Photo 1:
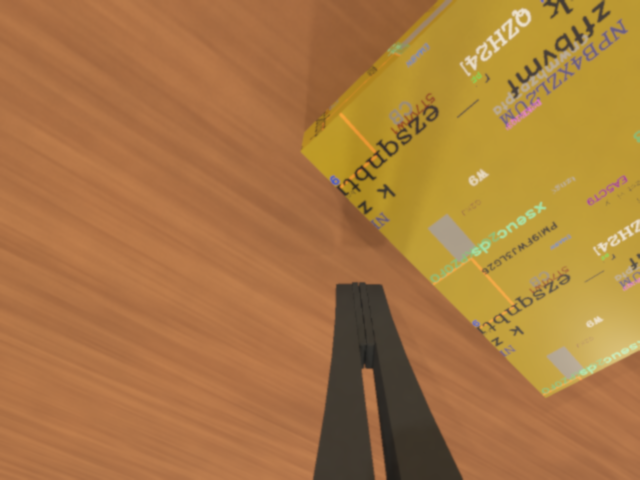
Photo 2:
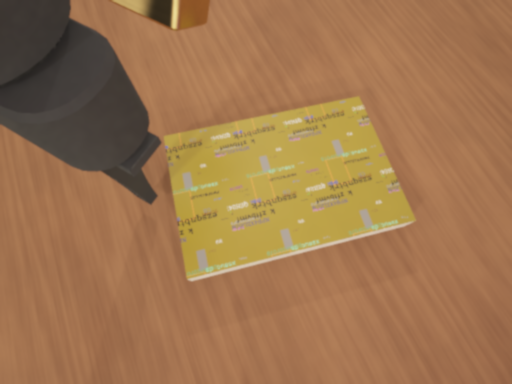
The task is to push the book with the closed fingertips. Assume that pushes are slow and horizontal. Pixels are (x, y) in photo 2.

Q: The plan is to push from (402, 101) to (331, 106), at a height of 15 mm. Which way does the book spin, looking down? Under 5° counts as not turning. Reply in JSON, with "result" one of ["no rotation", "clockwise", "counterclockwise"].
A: {"result": "counterclockwise"}
